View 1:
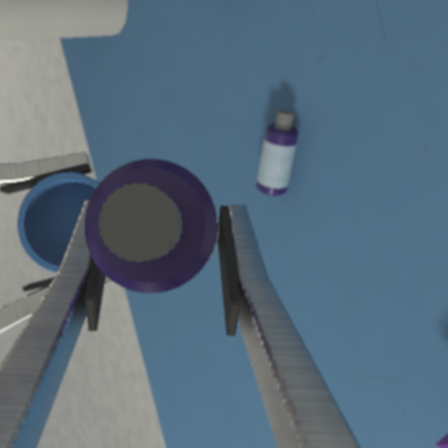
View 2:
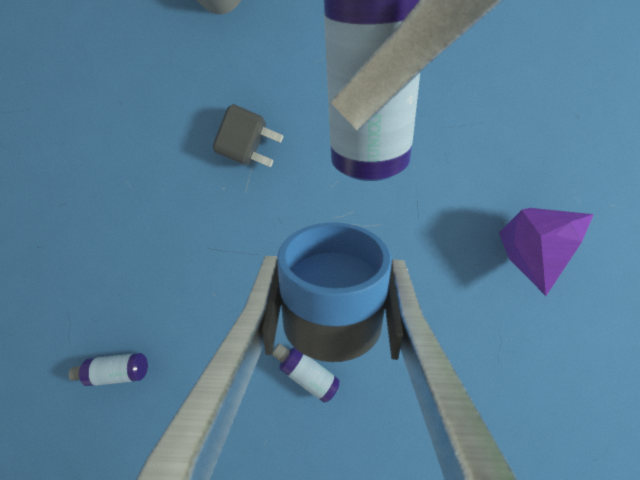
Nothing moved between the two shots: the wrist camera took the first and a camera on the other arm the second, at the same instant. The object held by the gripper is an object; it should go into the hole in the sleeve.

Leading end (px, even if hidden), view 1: [174, 230]
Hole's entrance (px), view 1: [67, 222]
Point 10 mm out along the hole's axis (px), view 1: [61, 222]
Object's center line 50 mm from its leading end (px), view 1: [150, 225]
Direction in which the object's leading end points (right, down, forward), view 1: [0.12, 0.12, 0.98]
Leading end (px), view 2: [370, 162]
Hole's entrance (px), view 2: [334, 254]
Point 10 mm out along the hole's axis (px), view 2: [335, 223]
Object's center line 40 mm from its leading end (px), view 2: [374, 18]
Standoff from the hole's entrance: 12.3 mm
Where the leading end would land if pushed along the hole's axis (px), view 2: [367, 196]
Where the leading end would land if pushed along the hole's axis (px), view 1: [174, 230]

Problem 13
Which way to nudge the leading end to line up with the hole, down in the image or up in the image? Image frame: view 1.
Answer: Up

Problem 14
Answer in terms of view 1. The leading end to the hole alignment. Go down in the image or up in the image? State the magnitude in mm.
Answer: Up, 2.3 mm

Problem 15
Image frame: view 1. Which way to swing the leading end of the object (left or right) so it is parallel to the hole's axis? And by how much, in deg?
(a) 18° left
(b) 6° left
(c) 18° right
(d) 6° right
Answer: b

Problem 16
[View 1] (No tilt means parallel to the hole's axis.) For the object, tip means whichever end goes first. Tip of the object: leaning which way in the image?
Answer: Right

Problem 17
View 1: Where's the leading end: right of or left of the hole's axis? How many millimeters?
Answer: Right, 31.7 mm

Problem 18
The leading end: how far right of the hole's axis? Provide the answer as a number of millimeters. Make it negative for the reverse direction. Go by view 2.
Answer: 8.7

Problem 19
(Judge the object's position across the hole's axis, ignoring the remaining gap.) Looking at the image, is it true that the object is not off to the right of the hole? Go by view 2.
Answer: No
